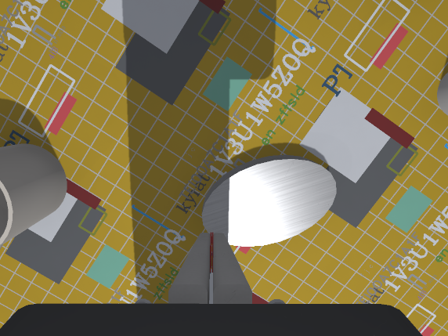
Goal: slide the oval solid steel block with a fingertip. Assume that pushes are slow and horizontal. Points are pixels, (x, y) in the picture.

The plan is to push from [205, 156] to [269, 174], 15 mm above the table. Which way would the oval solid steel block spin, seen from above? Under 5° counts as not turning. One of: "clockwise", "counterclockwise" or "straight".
clockwise
